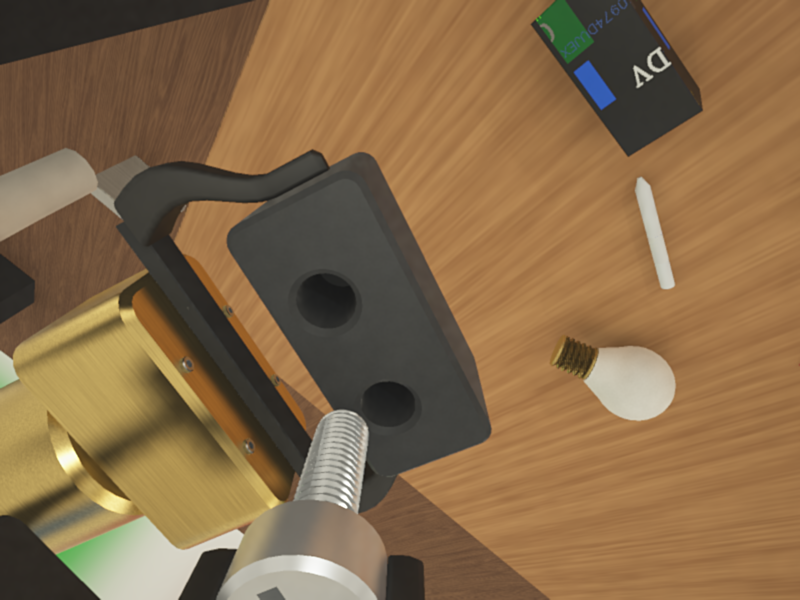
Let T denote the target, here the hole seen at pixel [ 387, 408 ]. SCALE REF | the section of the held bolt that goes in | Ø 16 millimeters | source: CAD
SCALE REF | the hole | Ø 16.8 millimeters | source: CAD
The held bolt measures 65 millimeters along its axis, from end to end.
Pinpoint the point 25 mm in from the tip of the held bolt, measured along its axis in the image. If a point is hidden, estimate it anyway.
(330, 484)
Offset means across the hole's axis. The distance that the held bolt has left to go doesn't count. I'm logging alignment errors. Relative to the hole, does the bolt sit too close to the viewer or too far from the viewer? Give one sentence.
It sits too far from the viewer.
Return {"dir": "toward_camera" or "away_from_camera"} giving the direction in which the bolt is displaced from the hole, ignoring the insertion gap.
{"dir": "away_from_camera"}
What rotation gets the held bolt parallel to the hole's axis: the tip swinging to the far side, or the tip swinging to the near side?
near side
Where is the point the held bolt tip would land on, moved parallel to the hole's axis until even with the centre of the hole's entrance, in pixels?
(344, 425)
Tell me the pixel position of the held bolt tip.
(343, 431)
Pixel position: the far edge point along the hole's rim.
(384, 430)
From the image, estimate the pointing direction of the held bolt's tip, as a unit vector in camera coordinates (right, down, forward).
[0.01, -0.28, 0.96]
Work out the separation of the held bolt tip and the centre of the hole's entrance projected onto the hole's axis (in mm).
3 mm
